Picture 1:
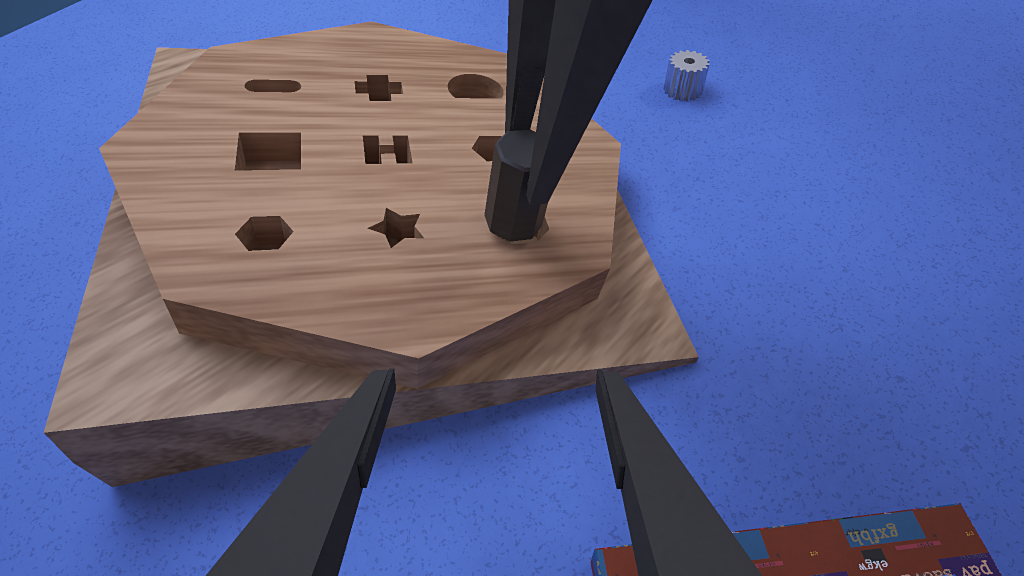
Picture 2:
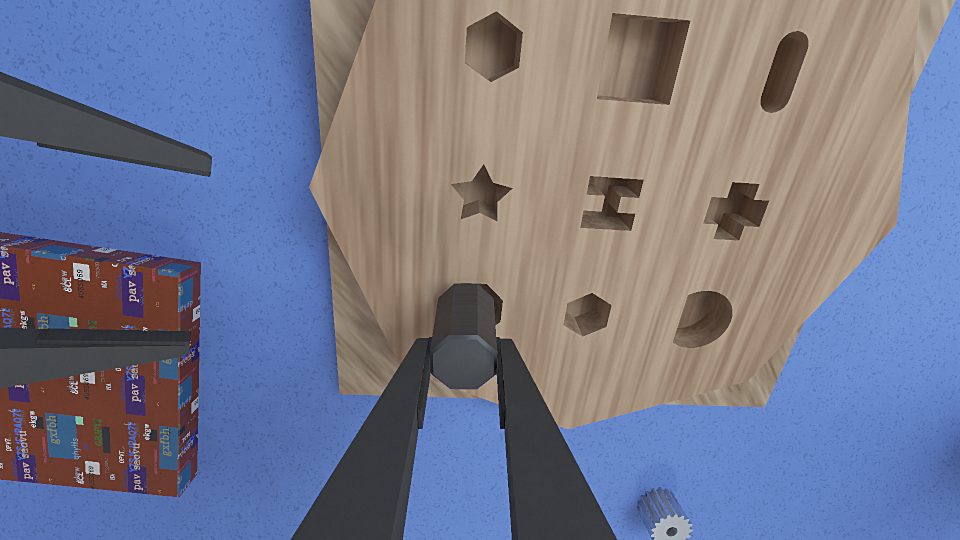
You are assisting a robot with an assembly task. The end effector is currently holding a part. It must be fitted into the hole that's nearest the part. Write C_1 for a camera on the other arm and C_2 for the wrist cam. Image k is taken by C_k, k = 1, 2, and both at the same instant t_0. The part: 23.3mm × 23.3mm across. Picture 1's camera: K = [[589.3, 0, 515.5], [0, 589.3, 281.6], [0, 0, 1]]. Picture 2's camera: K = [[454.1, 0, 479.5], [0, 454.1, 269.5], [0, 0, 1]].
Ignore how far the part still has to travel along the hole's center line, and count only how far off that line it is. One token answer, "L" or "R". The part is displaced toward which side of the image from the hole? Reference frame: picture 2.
L
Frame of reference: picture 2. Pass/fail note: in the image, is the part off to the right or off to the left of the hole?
Off to the left
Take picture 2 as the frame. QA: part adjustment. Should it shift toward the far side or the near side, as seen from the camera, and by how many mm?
Far side, 3.3 mm
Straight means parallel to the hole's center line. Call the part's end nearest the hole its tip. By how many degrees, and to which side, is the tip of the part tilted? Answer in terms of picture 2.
2.1° to the right
